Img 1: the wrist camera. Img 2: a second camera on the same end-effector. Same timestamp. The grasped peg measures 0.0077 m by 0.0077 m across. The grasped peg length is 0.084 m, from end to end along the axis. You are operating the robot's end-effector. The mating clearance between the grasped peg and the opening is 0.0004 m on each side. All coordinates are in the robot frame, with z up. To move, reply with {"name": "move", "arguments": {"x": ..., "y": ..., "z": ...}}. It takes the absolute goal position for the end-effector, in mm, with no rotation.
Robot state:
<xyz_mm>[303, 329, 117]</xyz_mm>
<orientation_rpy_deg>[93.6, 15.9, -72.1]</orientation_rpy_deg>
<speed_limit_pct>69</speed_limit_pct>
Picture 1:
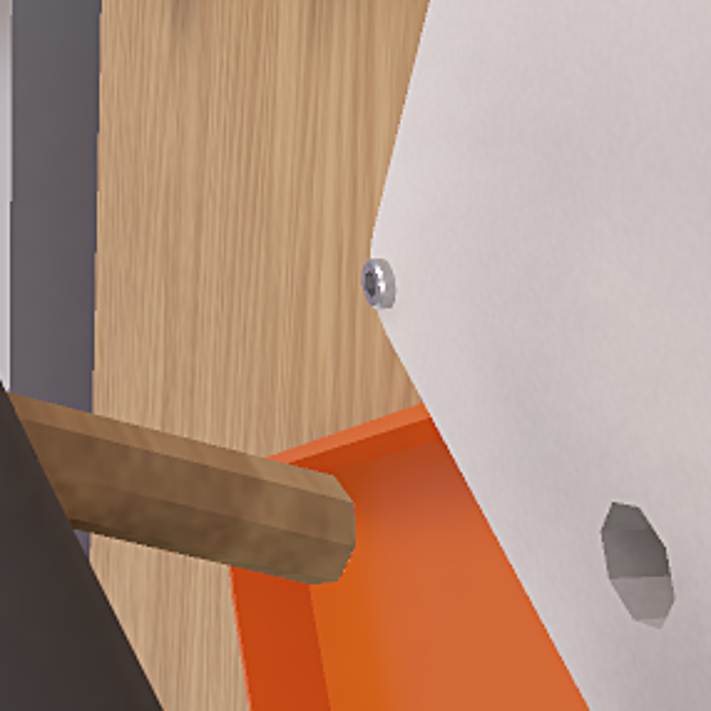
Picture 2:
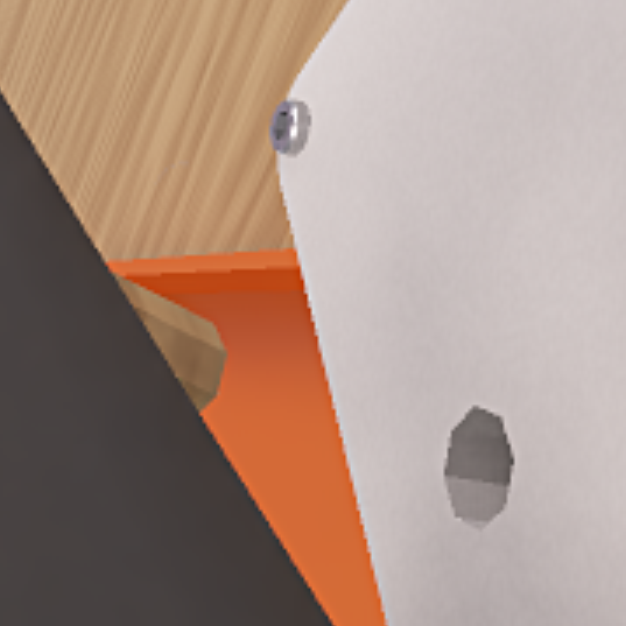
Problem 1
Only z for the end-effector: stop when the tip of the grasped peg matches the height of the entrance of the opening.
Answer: {"name": "move", "arguments": {"x": 303, "y": 329, "z": 93}}

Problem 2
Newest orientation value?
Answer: [93.6, 15.9, -72.1]
